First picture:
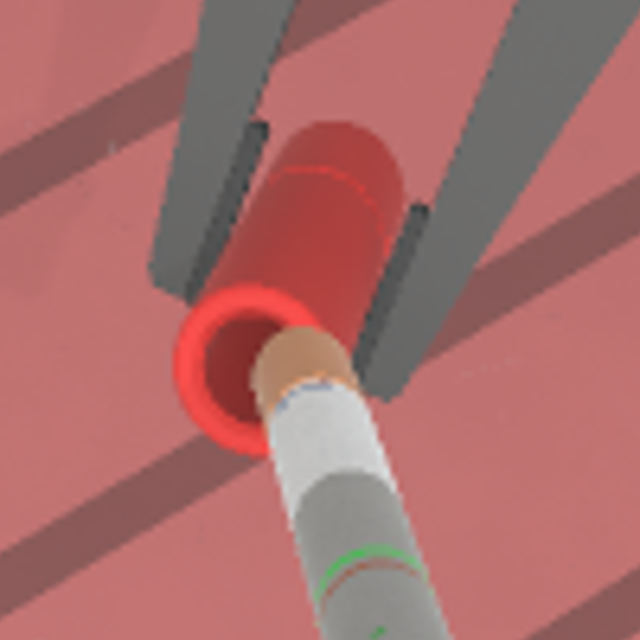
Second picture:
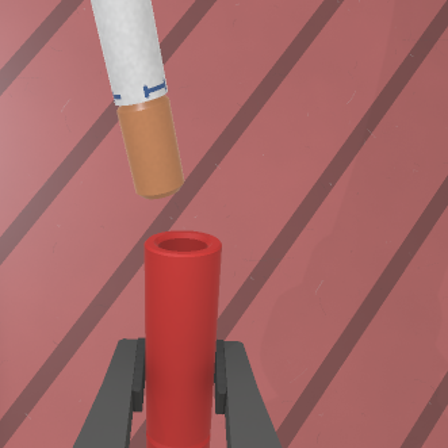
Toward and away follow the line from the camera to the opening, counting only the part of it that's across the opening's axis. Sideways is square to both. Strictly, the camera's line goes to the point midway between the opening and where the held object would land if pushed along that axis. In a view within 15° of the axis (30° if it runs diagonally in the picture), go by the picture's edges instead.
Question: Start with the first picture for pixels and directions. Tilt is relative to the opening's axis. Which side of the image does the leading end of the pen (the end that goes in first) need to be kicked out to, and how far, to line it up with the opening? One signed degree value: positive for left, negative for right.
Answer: -12°

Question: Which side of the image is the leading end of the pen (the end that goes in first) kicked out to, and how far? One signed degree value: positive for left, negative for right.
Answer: 12°

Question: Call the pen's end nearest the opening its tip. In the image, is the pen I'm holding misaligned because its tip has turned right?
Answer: No

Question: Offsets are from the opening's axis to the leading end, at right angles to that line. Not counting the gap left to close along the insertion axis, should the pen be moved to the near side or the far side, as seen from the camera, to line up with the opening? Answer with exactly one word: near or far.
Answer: far

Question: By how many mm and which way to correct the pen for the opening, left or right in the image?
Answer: 3.7 mm left
